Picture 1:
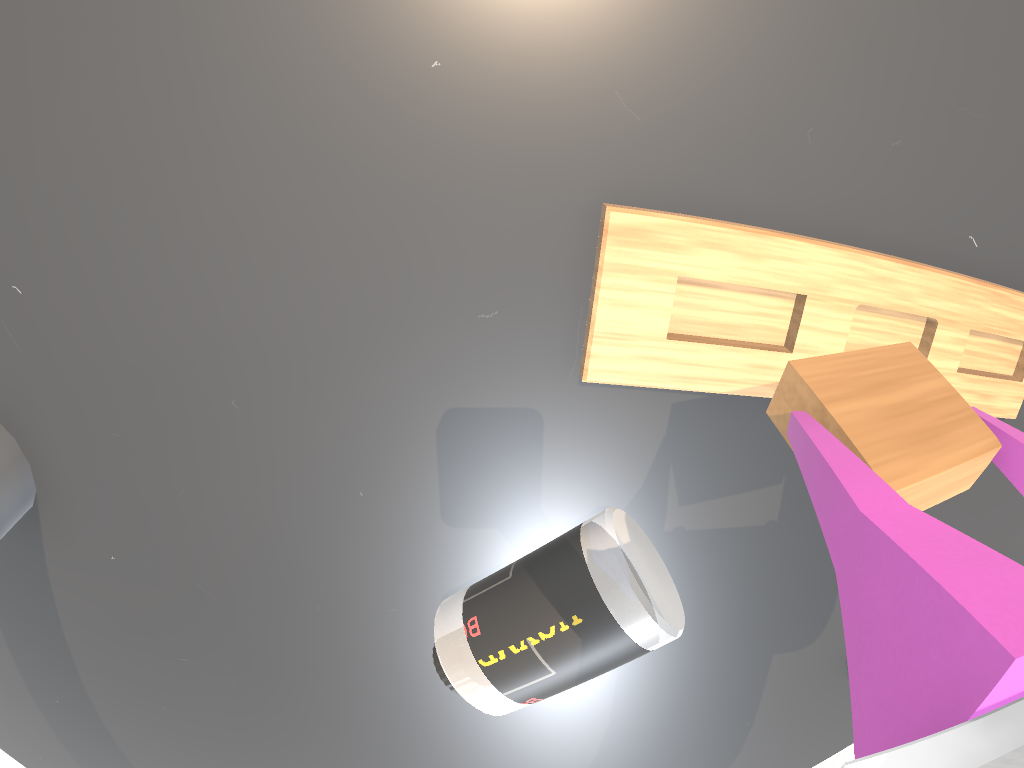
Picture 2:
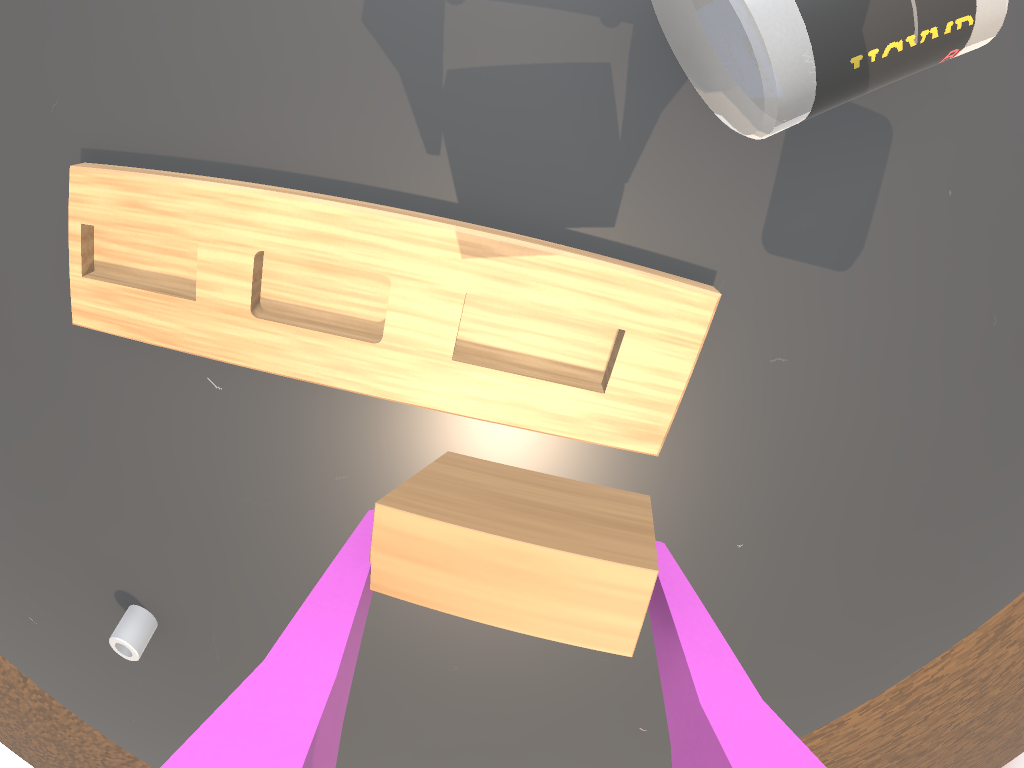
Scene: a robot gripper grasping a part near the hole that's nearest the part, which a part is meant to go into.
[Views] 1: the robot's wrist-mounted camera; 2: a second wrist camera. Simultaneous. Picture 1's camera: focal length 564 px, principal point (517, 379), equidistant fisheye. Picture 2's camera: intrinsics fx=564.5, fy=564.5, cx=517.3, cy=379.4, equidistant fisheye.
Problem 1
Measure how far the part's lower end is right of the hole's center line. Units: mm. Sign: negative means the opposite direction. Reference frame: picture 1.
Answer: 0.3
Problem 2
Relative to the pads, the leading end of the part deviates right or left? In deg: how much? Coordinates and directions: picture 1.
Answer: 14° left
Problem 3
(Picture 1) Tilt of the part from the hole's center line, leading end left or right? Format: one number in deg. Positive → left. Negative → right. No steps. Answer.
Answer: 14
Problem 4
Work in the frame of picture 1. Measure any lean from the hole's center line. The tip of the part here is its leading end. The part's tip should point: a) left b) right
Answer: b
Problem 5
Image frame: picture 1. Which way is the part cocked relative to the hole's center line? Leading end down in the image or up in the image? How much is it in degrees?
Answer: 18° up
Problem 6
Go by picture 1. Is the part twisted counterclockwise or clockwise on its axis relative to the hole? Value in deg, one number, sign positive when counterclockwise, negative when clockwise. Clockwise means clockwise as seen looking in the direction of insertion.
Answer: 5
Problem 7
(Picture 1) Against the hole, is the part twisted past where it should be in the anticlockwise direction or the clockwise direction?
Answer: anticlockwise
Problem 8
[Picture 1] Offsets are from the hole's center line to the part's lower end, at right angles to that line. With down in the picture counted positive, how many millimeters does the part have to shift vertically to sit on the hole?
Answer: 7.9 mm
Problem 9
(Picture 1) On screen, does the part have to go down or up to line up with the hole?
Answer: Down
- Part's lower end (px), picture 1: (843, 374)
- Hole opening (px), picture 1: (739, 316)
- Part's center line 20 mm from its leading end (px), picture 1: (896, 439)
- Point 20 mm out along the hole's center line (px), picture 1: (763, 338)
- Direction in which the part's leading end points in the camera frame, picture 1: [-0.24, -0.66, 0.72]
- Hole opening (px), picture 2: (538, 345)
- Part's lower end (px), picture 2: (540, 508)
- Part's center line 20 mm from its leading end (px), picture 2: (521, 546)
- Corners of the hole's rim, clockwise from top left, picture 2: (466, 293), (625, 330), (604, 393), (451, 360)
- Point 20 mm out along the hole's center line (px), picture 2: (540, 374)
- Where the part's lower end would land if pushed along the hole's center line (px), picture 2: (532, 369)
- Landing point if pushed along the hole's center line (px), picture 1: (743, 293)
